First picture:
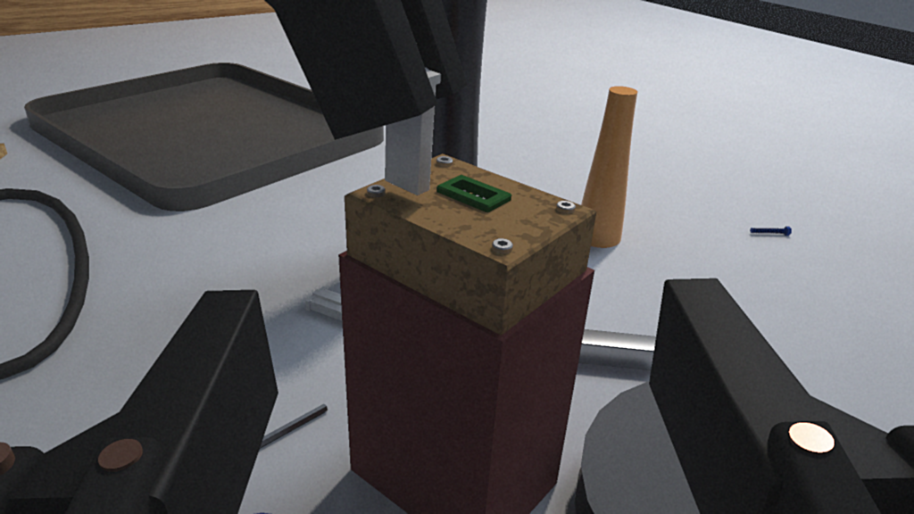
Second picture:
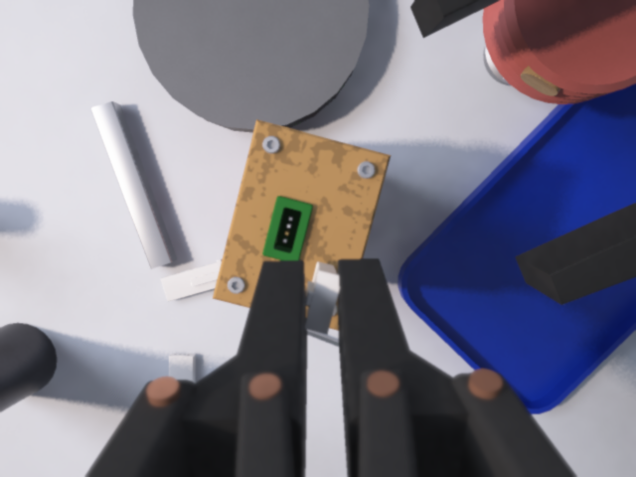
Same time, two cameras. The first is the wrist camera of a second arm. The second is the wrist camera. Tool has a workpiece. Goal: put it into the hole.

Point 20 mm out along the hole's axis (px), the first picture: (479, 109)

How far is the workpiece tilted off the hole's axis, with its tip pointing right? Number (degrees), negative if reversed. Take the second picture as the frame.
0
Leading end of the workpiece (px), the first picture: (406, 185)

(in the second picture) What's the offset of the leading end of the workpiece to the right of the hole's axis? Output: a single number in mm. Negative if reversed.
8.6
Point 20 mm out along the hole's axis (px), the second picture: (283, 237)
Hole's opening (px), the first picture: (474, 189)
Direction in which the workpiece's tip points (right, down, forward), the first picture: [-0.08, 0.84, 0.54]
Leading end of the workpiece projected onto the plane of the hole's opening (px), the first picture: (406, 189)
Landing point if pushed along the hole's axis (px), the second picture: (320, 282)

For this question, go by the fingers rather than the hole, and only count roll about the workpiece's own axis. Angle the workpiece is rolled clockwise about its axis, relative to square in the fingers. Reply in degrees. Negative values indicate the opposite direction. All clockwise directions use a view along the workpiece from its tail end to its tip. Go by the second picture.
16

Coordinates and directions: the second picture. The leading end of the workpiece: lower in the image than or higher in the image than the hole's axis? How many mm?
14.0 mm lower
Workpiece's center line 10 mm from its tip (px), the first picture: (408, 147)
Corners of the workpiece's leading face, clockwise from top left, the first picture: (383, 181), (396, 175), (430, 190), (417, 196)
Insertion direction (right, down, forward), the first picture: [-0.04, 0.85, 0.52]
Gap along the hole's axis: 1.1 mm

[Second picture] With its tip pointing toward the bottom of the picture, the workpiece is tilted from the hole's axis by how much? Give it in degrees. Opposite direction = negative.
2
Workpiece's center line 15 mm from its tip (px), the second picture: (321, 292)
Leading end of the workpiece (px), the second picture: (320, 283)
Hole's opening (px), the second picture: (287, 230)

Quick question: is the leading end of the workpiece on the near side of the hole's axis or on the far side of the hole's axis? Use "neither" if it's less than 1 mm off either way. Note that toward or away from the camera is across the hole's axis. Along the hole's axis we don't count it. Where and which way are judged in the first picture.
Near side

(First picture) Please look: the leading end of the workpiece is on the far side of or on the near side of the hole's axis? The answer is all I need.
Near side
